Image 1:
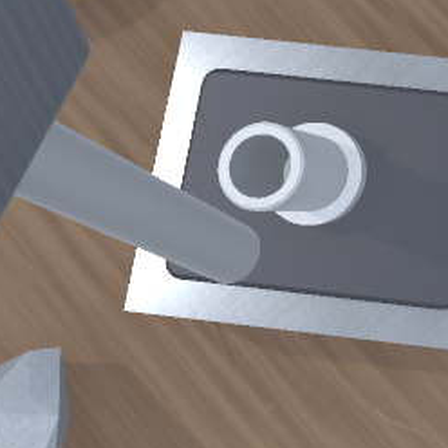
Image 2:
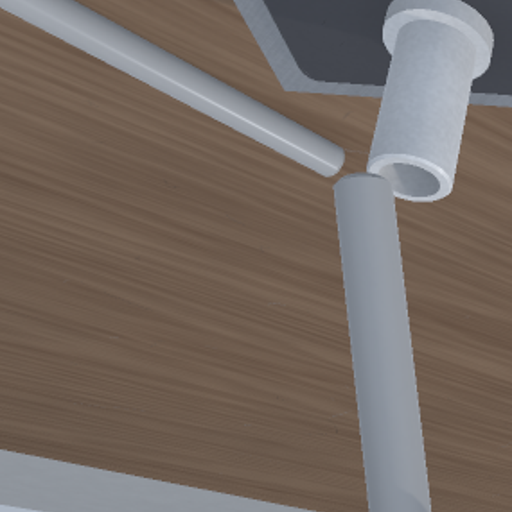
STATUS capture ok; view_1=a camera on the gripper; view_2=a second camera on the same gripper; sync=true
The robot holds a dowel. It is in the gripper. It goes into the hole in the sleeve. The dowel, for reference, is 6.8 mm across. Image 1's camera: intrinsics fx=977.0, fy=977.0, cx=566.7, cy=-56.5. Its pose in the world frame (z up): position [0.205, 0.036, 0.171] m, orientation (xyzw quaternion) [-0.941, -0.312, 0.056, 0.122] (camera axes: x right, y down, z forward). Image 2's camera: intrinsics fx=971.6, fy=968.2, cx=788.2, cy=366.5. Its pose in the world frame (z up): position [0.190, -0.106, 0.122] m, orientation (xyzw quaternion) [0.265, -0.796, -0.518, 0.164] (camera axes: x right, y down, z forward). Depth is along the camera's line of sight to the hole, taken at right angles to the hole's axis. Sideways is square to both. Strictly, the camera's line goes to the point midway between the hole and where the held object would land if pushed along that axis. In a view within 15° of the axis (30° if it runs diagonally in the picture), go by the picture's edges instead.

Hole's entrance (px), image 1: (260, 165)
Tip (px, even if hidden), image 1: (236, 255)
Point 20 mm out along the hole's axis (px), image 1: (198, 157)
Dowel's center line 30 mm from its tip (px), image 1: (76, 177)
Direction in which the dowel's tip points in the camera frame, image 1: [0.21, 0.51, 0.84]
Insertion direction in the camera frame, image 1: [0.03, 0.27, 0.96]
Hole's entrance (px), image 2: (409, 180)
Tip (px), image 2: (362, 180)
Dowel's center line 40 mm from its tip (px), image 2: (399, 500)
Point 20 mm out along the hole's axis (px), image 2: (382, 309)
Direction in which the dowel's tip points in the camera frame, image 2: [-0.17, -0.97, 0.15]
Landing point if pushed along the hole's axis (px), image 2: (373, 131)
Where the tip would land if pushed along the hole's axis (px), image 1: (258, 253)

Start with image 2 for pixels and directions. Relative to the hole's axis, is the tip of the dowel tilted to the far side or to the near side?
Near side

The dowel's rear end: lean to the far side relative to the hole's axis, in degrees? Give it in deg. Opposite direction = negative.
9

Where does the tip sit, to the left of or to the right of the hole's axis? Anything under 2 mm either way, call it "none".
Left

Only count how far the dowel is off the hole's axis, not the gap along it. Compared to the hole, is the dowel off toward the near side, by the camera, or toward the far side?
Toward the near side, 9.2 mm.

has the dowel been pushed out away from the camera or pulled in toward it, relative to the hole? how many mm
pulled in toward the camera, 9.2 mm

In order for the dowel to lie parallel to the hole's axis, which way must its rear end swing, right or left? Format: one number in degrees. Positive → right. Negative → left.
-17

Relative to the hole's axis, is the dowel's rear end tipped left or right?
Right
